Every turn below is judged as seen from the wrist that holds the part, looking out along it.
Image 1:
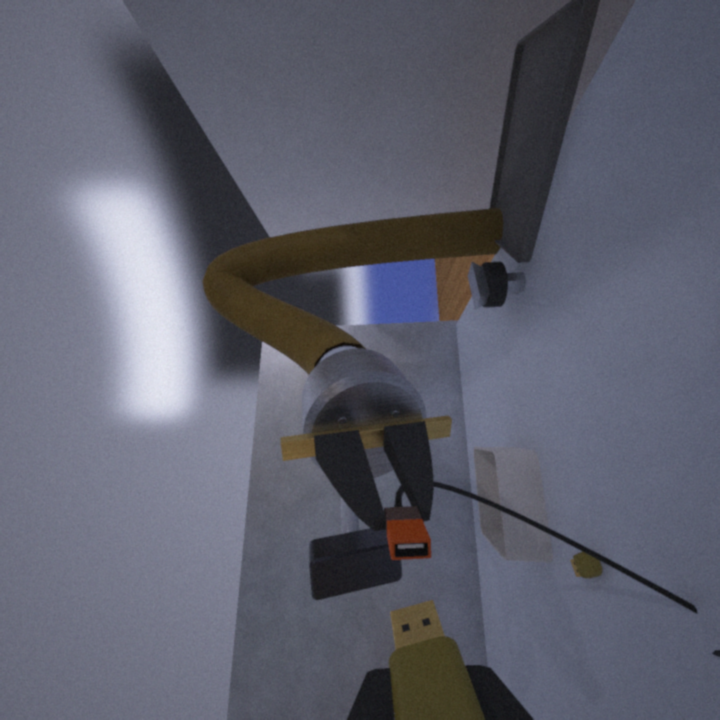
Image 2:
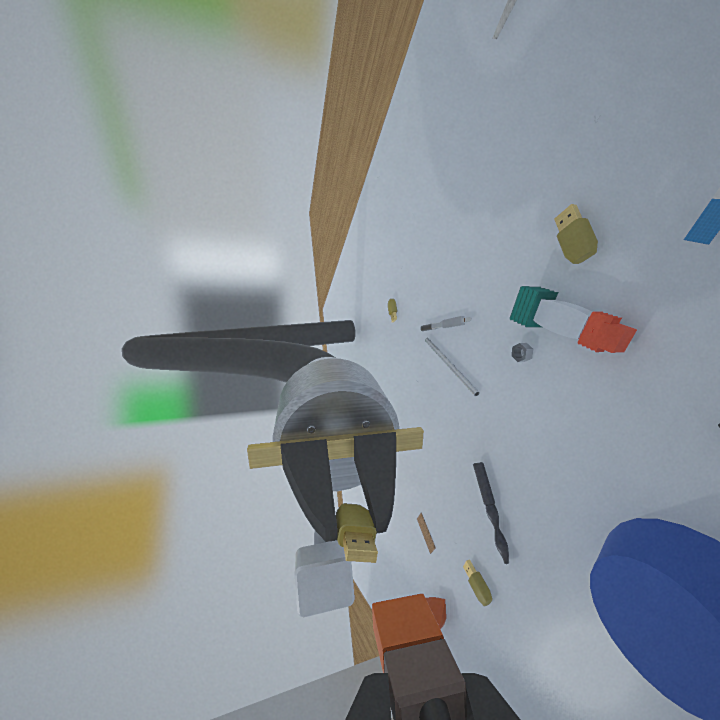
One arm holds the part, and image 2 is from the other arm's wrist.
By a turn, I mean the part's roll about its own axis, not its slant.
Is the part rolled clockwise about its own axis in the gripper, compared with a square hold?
no
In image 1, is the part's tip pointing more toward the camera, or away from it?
away
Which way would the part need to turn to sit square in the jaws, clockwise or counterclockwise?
clockwise
